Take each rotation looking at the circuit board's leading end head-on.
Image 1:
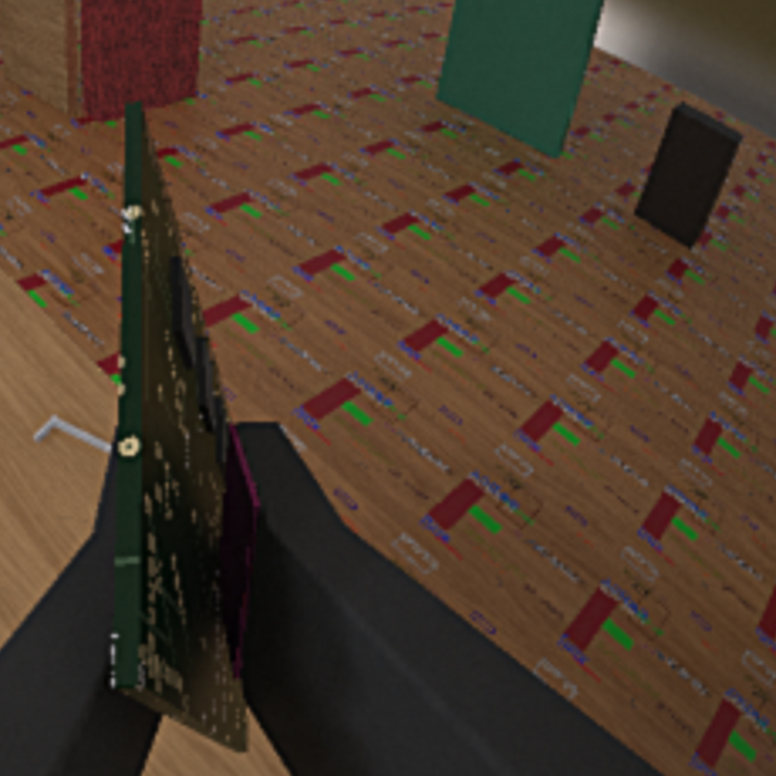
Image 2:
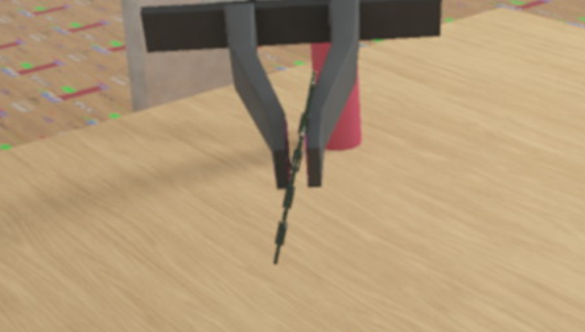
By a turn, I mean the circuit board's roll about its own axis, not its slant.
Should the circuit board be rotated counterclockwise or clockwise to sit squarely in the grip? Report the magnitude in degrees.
counterclockwise, 15°
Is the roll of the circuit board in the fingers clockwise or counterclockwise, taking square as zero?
clockwise
